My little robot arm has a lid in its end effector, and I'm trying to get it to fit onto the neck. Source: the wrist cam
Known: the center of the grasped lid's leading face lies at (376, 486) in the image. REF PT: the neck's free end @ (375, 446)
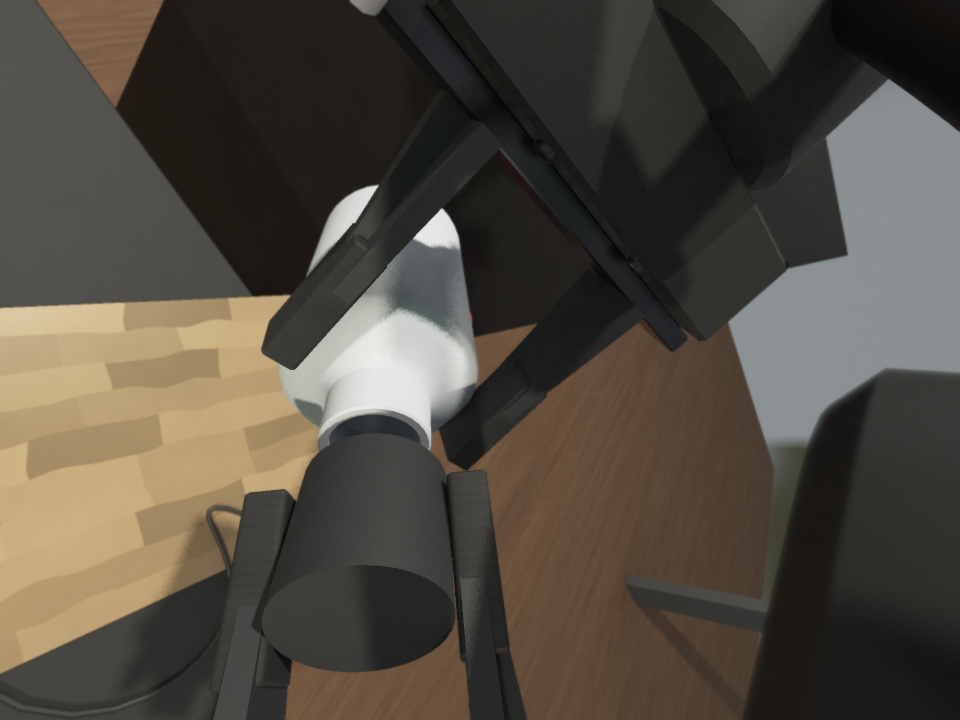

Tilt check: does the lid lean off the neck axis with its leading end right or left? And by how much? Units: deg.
Right, 1°

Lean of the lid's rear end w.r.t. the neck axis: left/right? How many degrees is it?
Left, 1°

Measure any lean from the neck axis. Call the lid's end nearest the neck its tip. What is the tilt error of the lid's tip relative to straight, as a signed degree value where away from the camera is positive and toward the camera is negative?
+8°

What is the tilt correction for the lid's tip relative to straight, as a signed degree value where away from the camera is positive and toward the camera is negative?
-8°

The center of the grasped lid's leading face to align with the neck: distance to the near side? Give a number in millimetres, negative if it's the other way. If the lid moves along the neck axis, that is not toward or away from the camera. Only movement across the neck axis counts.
2

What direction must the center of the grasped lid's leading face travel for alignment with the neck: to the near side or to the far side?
Near side

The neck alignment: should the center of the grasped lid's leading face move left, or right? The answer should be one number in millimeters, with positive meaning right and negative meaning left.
-1

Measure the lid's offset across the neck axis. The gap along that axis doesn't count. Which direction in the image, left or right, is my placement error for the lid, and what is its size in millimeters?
Right, 1 mm

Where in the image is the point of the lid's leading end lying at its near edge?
(382, 432)

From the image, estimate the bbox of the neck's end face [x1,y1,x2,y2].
[319, 408, 428, 478]

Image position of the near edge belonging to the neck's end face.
(378, 408)

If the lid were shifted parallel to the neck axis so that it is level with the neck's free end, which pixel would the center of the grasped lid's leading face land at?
(379, 451)

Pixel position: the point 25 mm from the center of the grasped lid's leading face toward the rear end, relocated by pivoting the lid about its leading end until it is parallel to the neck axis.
(367, 606)
